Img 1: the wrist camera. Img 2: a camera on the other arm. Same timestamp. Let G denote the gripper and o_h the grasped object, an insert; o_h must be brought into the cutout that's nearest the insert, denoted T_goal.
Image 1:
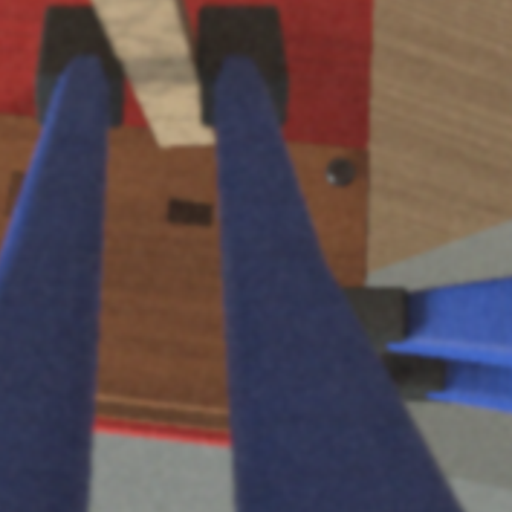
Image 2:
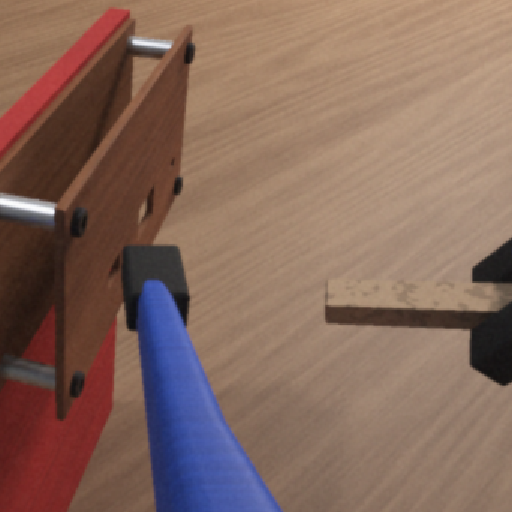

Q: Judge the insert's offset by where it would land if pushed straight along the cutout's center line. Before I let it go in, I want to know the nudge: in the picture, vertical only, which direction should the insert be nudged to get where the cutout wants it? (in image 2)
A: Down
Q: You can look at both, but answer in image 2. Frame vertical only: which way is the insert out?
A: Toward the top
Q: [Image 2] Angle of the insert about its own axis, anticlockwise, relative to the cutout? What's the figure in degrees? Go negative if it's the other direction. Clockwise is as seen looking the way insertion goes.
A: +7
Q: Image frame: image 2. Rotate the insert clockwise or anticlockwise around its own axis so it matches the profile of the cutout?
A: clockwise
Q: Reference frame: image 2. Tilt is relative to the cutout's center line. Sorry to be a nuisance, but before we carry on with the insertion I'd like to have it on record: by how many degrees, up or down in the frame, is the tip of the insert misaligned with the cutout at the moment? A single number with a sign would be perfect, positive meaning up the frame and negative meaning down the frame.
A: -10°
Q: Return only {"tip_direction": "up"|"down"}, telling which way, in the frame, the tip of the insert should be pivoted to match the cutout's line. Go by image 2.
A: {"tip_direction": "up"}
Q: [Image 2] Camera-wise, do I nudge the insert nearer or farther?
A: farther
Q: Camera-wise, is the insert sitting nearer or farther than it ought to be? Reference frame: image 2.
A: nearer
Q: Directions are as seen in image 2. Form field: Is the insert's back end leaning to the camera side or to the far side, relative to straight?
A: The back end leans 2° to the camera side.
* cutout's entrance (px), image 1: (190, 211)
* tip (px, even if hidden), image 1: (187, 128)
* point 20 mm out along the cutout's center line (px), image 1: (189, 169)
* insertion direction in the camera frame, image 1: [0.02, 0.49, 0.87]
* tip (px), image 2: (325, 301)
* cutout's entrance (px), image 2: (114, 271)
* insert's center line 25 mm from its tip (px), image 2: (461, 305)
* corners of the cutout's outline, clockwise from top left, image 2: (120, 251), (119, 270), (108, 291), (109, 271)
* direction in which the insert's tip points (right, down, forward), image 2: [-0.95, -0.02, 0.32]
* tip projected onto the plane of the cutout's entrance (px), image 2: (114, 258)
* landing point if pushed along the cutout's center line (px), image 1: (188, 230)
